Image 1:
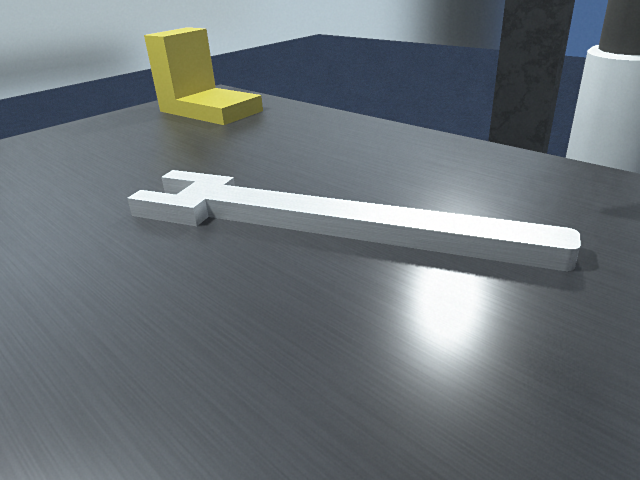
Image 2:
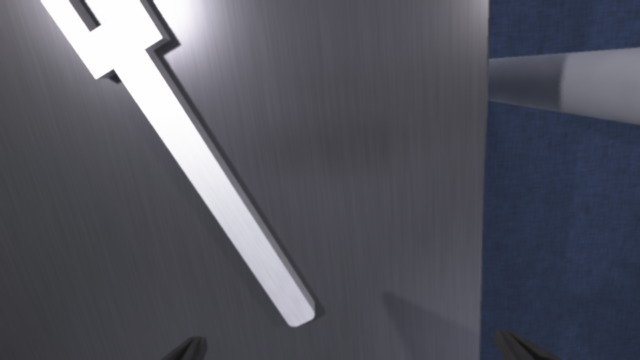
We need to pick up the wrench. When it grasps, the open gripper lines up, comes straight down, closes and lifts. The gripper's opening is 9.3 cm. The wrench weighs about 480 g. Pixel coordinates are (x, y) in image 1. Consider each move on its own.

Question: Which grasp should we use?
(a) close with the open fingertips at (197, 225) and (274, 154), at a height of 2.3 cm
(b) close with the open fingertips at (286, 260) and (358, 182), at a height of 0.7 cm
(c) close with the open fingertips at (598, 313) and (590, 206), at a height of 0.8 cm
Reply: (b)

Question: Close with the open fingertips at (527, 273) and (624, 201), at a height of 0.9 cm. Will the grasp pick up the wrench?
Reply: No.

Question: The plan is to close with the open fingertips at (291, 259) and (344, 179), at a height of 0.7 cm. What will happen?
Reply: It's held firmly, and lifts cleanly.

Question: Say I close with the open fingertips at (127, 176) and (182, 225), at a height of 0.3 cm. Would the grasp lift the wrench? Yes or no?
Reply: No

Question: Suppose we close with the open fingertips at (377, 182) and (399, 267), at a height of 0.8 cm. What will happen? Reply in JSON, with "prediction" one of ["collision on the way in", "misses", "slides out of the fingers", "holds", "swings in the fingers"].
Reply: {"prediction": "swings in the fingers"}

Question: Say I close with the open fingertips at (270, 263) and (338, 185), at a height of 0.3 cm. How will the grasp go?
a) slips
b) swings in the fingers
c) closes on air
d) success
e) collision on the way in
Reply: d

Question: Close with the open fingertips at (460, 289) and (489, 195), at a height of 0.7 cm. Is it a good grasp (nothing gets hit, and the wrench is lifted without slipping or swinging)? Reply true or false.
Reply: false

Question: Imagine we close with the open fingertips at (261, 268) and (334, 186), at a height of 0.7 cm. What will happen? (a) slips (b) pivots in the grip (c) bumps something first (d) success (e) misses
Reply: d

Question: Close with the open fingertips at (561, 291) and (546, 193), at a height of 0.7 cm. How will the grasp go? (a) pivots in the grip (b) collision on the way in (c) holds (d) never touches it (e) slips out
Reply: a
